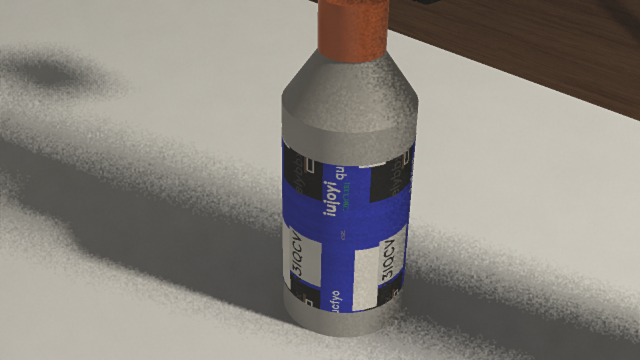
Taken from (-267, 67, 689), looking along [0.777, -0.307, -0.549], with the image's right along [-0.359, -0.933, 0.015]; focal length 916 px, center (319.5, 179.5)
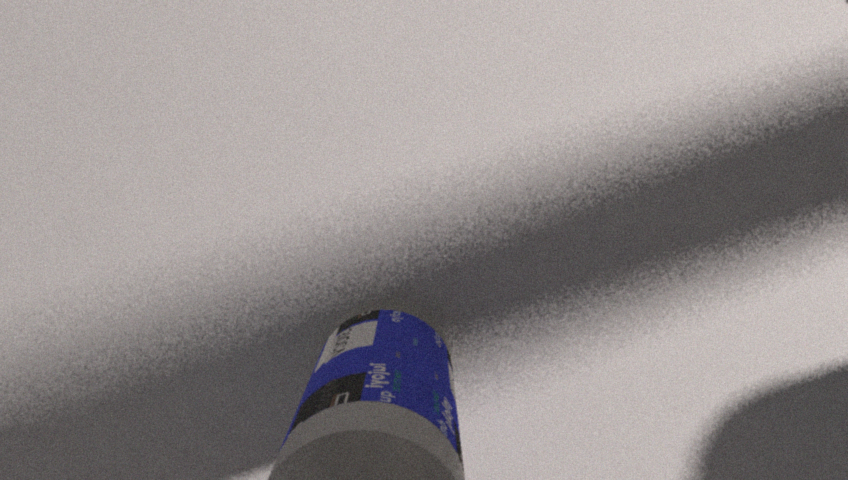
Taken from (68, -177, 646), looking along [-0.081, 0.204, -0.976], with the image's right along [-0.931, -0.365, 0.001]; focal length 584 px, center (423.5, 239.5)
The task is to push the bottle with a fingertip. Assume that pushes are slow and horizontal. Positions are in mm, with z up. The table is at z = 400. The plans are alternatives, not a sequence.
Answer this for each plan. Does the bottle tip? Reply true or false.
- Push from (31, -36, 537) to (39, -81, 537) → true
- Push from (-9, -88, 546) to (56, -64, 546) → true
